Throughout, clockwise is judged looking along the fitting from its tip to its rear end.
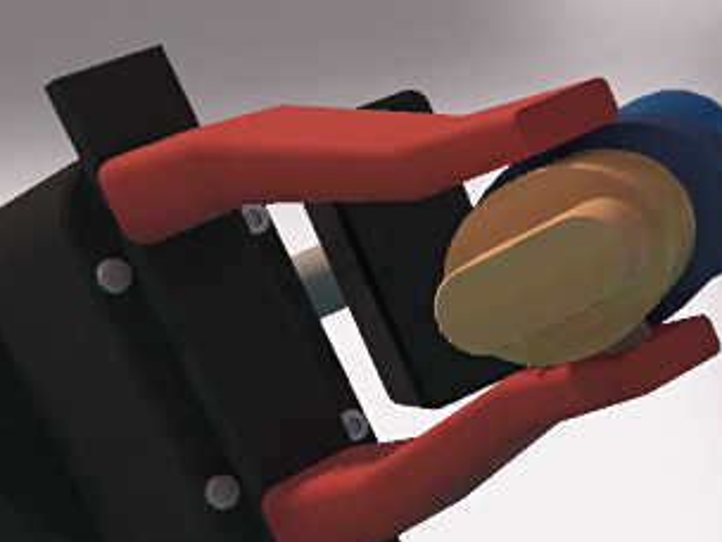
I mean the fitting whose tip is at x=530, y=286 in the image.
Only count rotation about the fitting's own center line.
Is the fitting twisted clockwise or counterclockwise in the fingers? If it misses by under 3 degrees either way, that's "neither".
counterclockwise
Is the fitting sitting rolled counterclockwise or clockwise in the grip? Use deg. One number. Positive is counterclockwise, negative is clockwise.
+4
